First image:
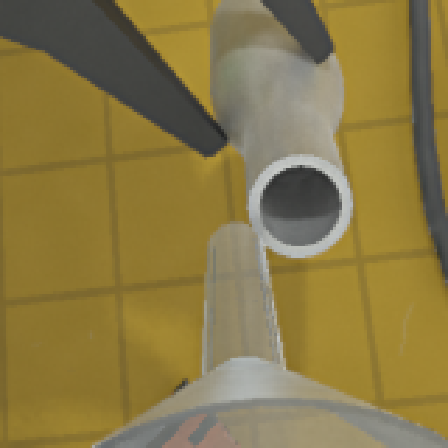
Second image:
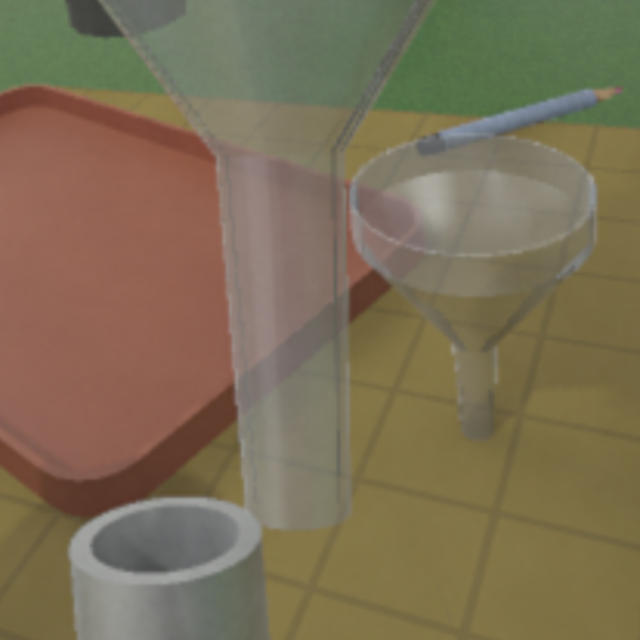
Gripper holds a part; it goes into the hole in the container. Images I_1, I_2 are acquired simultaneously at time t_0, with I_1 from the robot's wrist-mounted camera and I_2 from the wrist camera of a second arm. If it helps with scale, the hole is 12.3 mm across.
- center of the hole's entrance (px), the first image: (300, 206)
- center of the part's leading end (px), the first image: (236, 249)
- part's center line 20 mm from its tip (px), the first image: (241, 346)
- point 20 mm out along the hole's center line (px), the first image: (316, 284)
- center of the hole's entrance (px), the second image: (165, 537)
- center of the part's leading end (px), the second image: (298, 510)
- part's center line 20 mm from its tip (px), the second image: (285, 258)
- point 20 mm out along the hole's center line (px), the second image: (144, 292)
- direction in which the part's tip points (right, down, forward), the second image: [0.05, 1.00, -0.04]
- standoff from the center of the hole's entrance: 2 mm
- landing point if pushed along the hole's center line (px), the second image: (300, 535)
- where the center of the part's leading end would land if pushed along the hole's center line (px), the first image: (235, 241)
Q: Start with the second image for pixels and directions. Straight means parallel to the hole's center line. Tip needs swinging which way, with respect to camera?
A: Away from the camera.
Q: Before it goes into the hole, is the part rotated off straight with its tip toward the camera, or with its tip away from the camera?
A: It's rotated with its tip toward the camera.
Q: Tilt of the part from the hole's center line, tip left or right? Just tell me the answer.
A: left
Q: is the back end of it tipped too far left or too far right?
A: right
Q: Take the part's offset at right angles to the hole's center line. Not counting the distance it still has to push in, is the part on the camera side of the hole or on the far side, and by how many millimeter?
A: On the camera side, 2 mm.
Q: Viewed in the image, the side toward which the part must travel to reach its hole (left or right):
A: Left
